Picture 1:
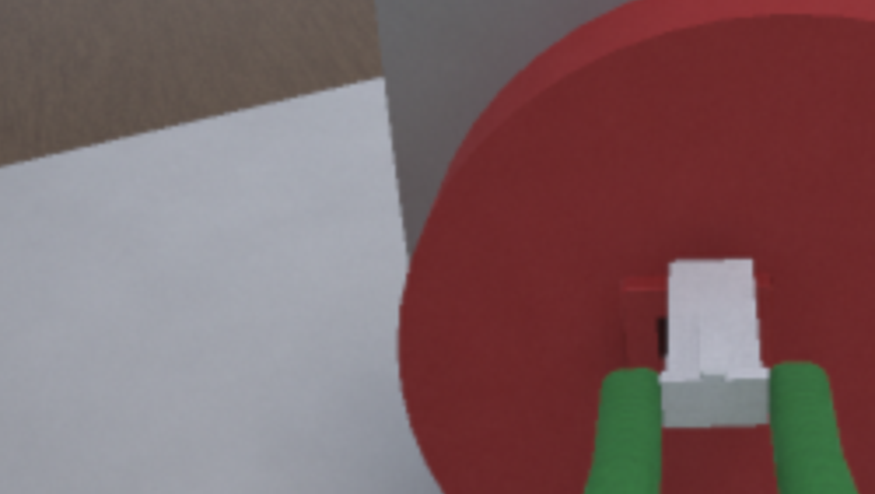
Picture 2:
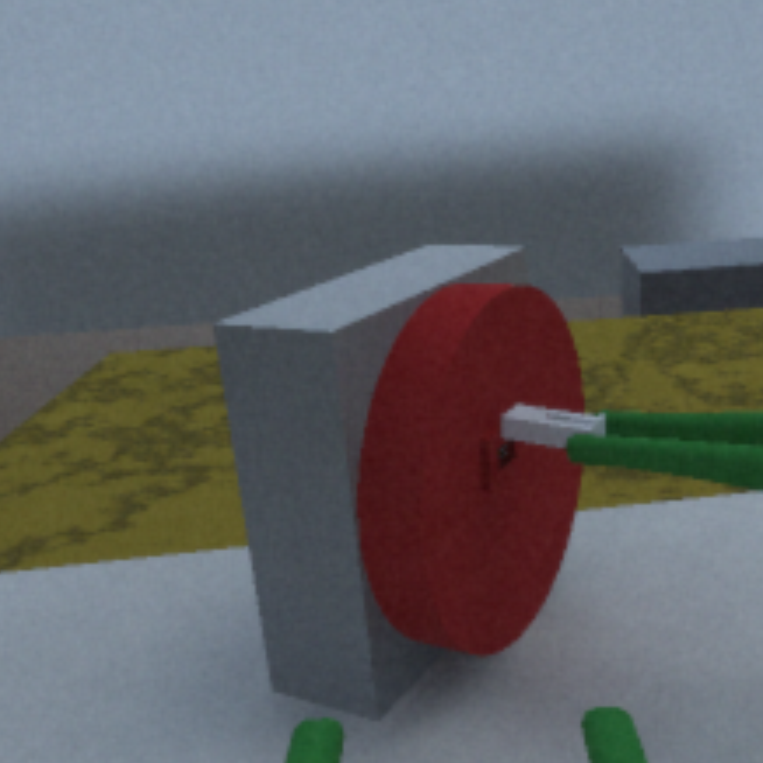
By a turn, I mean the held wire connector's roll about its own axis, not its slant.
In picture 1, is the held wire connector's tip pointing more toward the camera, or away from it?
away
